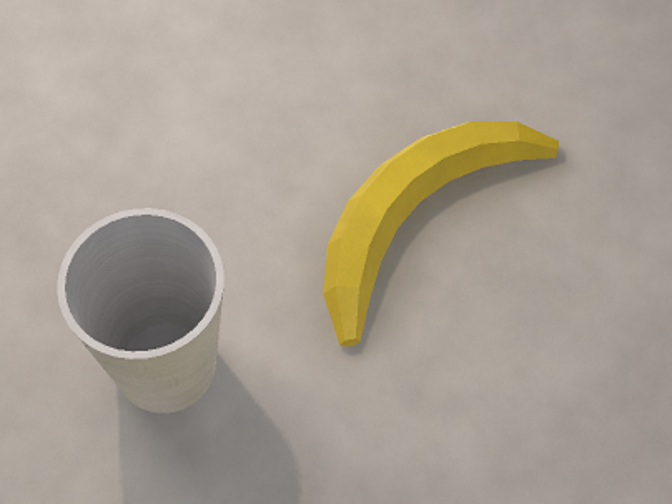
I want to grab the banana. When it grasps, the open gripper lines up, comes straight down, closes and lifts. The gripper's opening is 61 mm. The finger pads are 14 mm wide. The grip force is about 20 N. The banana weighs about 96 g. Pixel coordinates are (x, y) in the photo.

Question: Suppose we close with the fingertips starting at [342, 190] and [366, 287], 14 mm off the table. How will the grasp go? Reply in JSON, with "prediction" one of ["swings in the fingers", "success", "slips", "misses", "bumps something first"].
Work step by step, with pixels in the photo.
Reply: Way in: a finger hits the banana at [360, 283].
Answer: {"prediction": "bumps something first"}
